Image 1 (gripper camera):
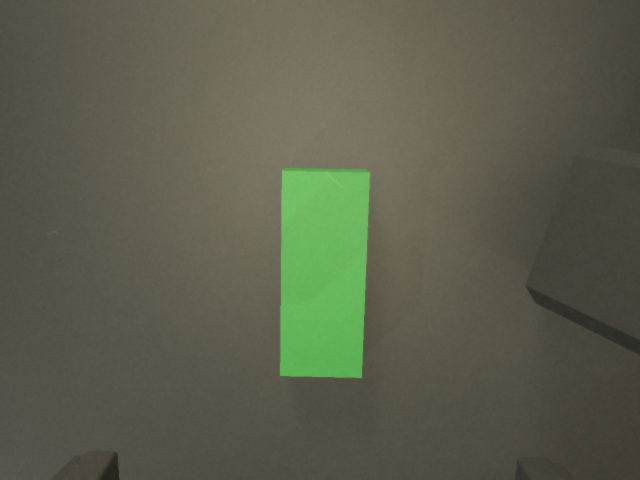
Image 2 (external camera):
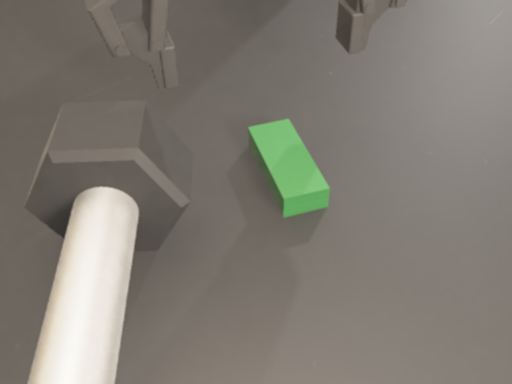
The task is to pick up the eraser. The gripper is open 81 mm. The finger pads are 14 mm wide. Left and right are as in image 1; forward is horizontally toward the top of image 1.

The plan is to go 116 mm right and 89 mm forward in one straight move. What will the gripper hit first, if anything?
The dumbbell
